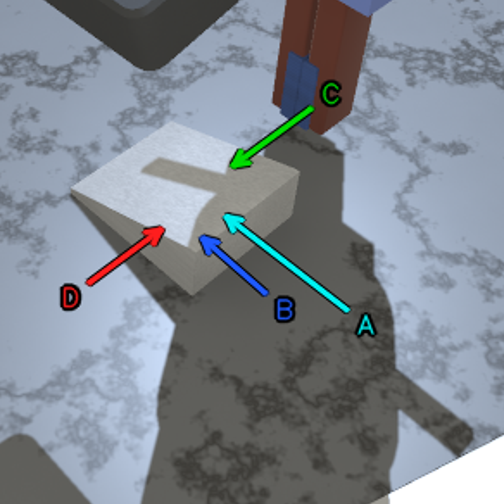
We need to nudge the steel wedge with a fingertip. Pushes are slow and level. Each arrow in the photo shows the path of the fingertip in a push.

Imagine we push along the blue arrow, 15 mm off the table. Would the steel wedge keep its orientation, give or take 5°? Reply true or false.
false
